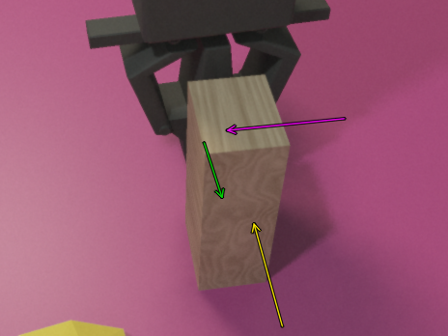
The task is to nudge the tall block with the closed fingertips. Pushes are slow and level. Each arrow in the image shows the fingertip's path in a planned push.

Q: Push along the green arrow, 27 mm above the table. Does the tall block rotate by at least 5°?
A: No
